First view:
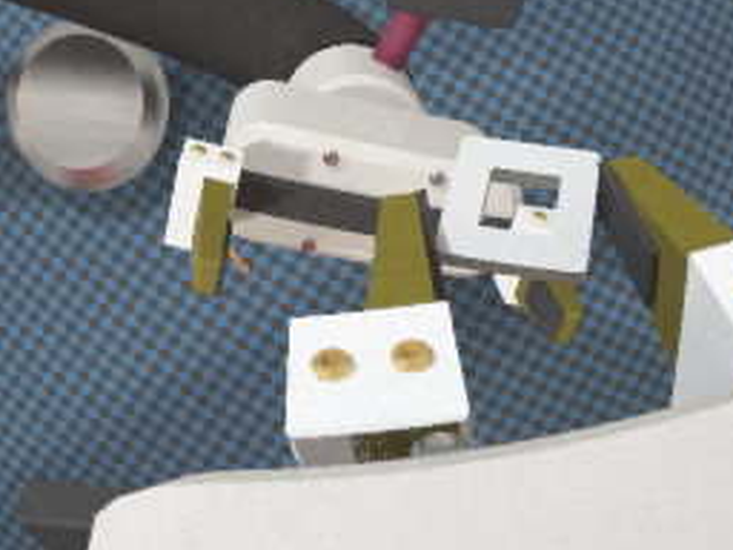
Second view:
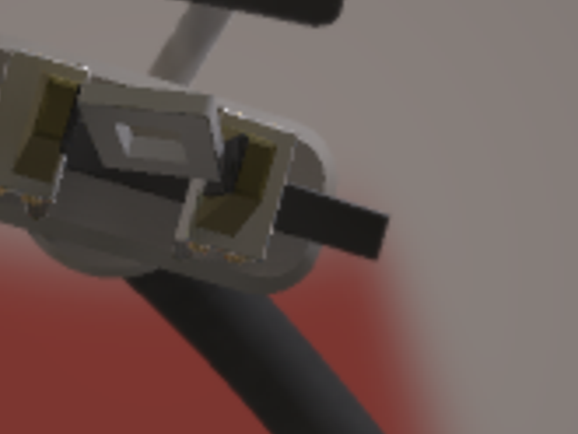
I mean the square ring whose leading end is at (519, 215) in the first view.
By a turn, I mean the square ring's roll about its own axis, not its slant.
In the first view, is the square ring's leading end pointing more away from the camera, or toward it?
Away
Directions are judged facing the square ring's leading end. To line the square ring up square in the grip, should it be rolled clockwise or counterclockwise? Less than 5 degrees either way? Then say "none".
Clockwise
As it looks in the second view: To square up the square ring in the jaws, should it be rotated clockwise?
Yes
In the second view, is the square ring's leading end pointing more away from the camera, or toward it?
Toward
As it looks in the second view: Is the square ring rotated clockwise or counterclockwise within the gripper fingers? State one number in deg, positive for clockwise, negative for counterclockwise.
-21
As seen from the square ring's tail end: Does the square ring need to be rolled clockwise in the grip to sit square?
No
